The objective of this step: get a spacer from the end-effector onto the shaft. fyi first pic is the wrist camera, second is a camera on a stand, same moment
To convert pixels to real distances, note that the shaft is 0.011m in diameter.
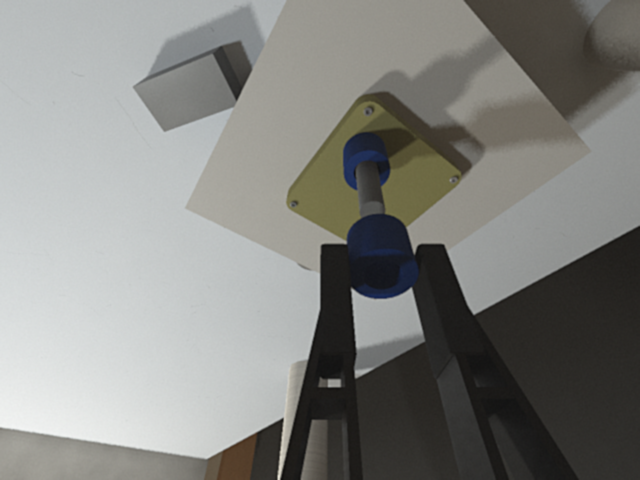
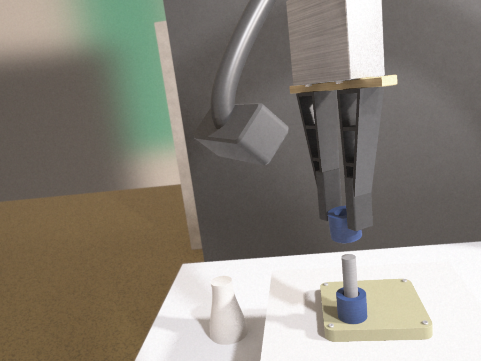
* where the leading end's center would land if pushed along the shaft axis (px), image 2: [347, 257]
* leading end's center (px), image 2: [346, 236]
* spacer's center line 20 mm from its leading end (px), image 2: [343, 212]

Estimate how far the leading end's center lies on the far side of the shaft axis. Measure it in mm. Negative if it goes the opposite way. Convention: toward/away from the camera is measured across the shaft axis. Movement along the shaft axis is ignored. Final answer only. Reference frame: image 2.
-0.5

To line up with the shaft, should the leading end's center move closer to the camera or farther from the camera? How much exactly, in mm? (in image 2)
farther, 0.5 mm
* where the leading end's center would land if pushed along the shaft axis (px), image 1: [372, 210]
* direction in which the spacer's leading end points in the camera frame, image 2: [0.20, 0.93, 0.30]
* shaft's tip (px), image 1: [372, 211]
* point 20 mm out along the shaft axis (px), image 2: [347, 232]
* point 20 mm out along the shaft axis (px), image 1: [377, 244]
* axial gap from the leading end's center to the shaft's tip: 17.6 mm

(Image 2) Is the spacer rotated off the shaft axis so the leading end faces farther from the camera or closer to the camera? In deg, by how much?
farther, 4°

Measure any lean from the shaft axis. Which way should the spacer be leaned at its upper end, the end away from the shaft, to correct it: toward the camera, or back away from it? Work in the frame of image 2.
Back away from it
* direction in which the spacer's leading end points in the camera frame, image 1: [0.05, -0.64, 0.77]
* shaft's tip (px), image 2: [348, 256]
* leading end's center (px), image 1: [376, 238]
